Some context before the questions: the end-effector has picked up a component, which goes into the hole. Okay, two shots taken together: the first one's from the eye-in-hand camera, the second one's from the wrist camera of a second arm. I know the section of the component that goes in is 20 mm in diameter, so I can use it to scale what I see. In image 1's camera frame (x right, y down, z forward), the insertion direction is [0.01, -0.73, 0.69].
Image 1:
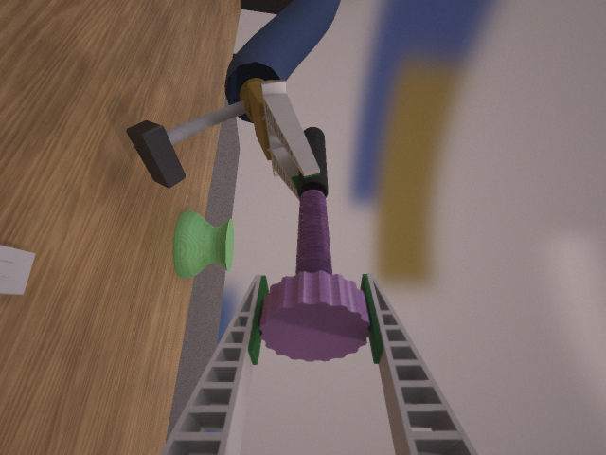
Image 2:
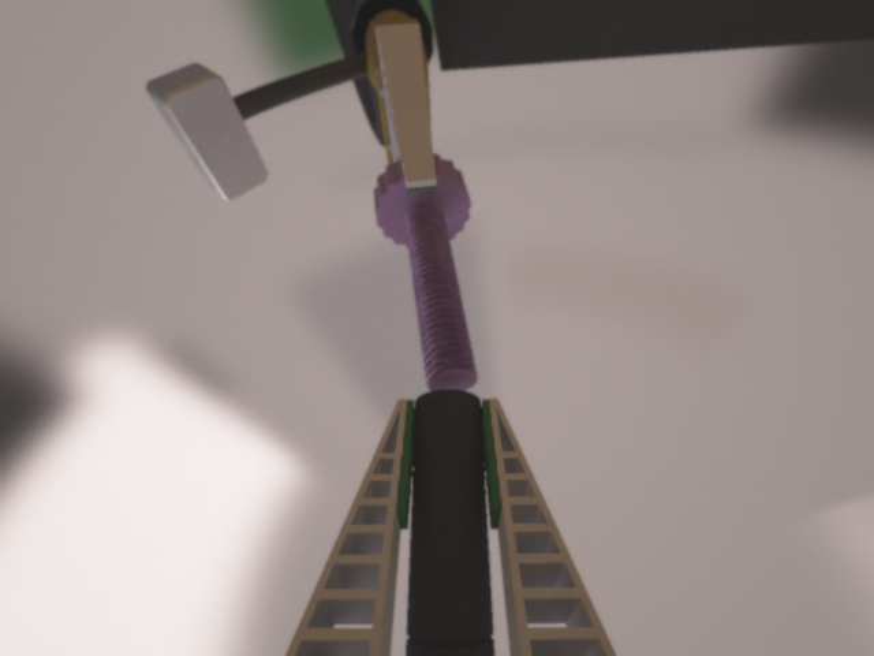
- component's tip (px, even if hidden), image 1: [312, 200]
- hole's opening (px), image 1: [312, 192]
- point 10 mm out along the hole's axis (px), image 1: [312, 201]
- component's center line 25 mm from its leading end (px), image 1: [313, 220]
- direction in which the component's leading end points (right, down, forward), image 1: [0.00, -0.62, 0.78]
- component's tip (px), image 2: [452, 384]
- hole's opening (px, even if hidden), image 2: [448, 401]
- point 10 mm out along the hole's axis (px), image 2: [447, 375]
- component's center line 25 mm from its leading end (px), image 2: [443, 327]
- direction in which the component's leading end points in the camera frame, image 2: [0.15, 0.84, -0.53]
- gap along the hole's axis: 7 mm
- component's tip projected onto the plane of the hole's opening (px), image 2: [453, 401]
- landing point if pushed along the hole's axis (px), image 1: [312, 194]

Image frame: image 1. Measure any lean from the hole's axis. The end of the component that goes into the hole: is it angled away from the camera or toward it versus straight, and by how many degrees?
Away from the camera, 8°

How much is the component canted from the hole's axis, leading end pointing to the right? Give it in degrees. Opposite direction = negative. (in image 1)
-1

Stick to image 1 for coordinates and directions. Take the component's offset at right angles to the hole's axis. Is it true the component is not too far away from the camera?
No

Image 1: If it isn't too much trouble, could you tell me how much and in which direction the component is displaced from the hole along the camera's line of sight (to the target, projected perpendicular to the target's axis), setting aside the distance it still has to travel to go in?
2 mm away from the camera

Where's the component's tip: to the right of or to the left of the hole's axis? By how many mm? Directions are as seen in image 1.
0 mm

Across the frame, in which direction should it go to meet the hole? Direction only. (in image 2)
left

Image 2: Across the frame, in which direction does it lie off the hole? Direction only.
right
